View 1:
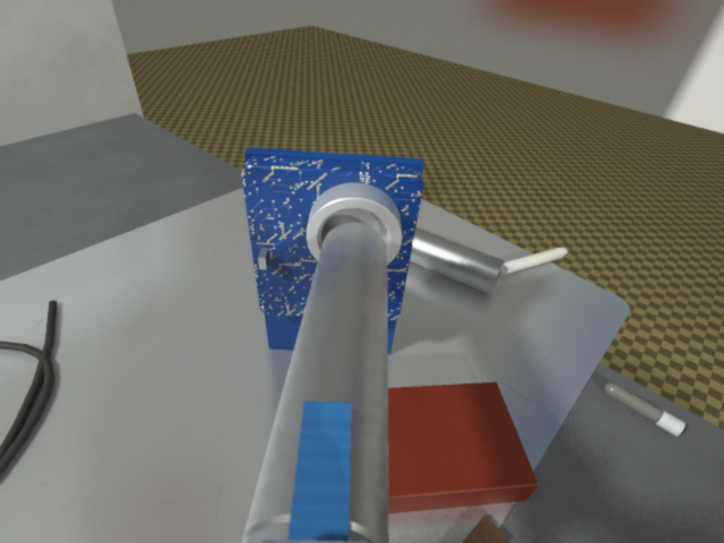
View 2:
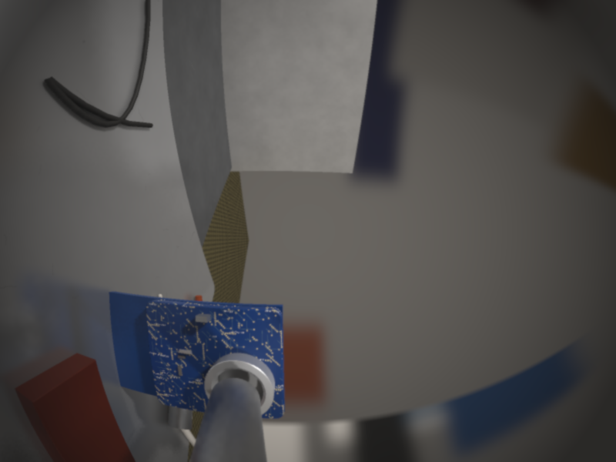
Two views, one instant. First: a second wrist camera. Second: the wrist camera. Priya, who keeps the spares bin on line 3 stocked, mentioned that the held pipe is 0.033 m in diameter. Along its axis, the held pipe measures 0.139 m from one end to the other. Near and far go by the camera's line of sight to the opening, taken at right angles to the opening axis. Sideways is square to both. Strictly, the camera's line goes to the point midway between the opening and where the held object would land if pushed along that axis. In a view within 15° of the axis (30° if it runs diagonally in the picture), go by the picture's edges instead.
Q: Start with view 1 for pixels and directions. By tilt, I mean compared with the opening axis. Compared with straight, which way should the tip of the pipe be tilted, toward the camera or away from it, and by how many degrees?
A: Toward the camera, 8.6°
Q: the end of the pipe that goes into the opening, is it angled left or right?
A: right
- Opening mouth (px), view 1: (354, 239)
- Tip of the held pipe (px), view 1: (354, 252)
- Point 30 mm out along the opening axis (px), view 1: (352, 277)
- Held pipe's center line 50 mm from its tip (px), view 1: (346, 312)
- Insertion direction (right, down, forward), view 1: [0.01, -0.65, 0.76]
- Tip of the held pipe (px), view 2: (235, 399)
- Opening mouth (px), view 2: (238, 391)
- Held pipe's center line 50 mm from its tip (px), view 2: (231, 442)
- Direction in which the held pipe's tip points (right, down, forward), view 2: [-0.21, 0.17, 0.96]
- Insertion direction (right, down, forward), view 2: [-0.07, 0.13, 0.99]
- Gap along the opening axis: 1.0 cm
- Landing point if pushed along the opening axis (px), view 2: (238, 392)
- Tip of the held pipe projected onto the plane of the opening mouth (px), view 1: (354, 239)
